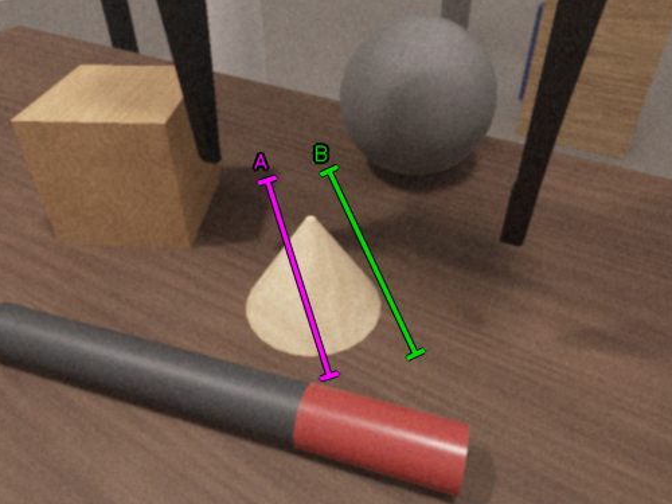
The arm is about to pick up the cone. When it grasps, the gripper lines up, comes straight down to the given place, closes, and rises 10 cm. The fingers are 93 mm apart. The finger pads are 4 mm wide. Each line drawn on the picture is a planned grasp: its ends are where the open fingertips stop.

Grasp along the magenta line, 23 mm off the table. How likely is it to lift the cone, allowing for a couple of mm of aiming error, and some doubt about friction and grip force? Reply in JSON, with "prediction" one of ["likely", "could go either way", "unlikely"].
{"prediction": "unlikely"}
